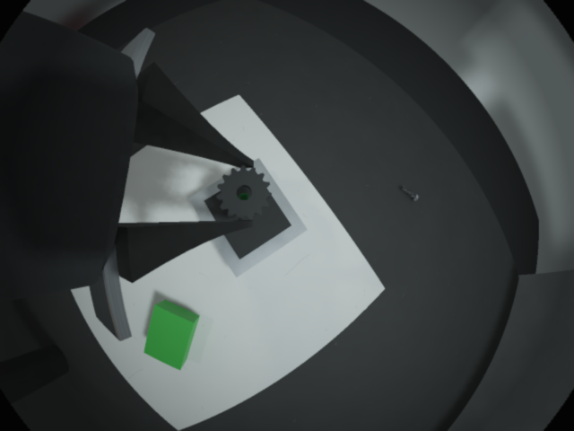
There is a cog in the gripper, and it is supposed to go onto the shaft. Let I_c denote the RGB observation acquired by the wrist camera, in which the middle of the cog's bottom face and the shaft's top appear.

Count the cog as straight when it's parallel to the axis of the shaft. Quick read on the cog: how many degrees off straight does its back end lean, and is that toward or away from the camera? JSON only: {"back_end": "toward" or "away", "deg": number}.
{"back_end": "toward", "deg": 12}
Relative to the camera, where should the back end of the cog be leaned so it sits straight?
Away from the camera
